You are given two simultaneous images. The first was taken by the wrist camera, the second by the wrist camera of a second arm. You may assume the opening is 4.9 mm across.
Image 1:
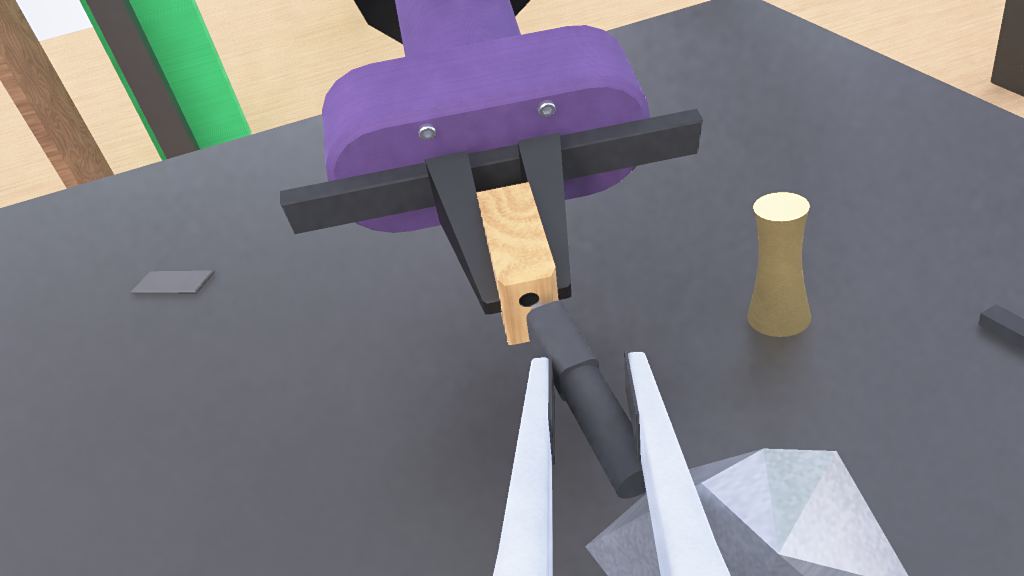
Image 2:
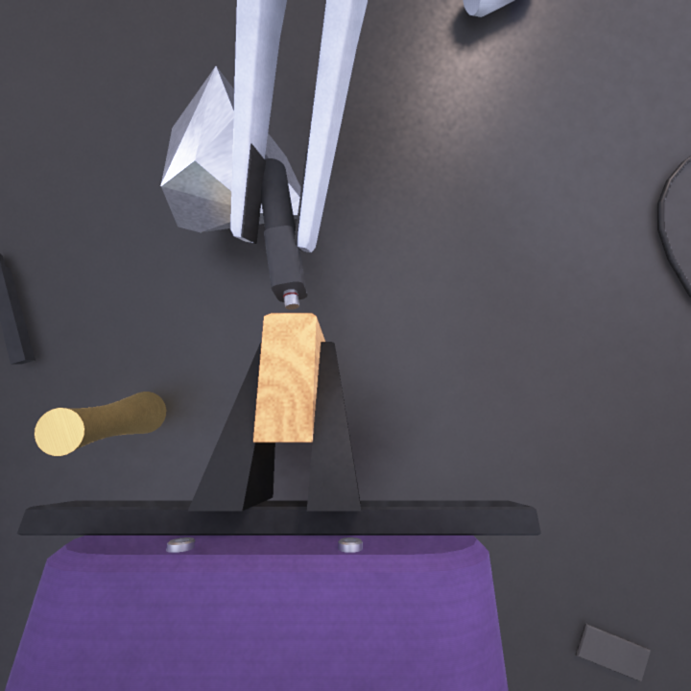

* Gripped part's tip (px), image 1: [538, 308]
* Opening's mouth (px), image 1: [529, 299]
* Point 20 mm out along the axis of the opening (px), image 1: [546, 362]
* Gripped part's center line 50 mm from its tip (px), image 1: [635, 476]
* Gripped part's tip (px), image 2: [292, 306]
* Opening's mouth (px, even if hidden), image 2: [297, 321]
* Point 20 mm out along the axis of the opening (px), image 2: [300, 262]
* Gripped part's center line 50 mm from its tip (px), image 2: [272, 174]
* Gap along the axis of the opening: 4.3 mm
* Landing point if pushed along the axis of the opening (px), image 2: [291, 320]
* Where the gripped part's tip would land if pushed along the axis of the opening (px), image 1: [534, 295]
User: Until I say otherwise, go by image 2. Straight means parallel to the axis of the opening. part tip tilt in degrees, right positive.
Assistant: 11
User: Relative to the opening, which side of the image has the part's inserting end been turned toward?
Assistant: Right
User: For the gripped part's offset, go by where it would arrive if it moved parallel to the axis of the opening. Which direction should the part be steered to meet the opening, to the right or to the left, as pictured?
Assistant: It should be steered to the right.
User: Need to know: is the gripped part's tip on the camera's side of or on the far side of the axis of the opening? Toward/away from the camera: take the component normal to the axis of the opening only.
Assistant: Camera's side
